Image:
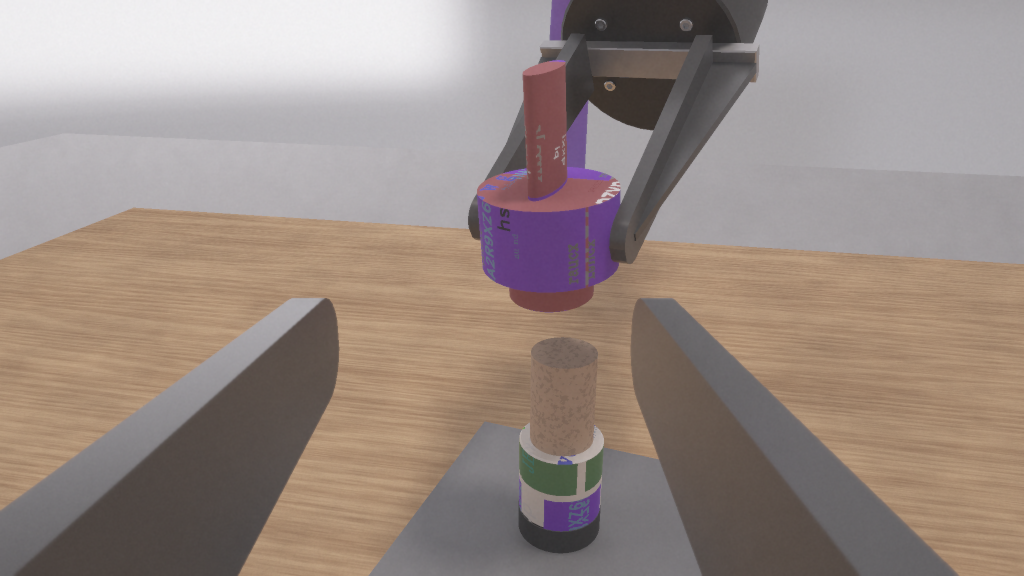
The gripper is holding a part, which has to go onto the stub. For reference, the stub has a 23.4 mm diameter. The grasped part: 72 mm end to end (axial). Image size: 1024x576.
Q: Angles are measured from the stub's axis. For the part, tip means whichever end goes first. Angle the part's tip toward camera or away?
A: toward

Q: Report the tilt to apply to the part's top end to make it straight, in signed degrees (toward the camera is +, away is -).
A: -4°

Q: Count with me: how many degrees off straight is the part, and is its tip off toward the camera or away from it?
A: 4 degrees, away from the camera.

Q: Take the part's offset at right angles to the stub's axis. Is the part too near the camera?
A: Yes

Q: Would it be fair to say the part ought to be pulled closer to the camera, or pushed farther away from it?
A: pushed

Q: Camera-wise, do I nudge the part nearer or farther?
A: farther

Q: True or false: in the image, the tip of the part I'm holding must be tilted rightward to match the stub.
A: False

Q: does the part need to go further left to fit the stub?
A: no

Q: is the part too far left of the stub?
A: yes

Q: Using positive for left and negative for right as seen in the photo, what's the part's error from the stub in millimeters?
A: +5.0 mm
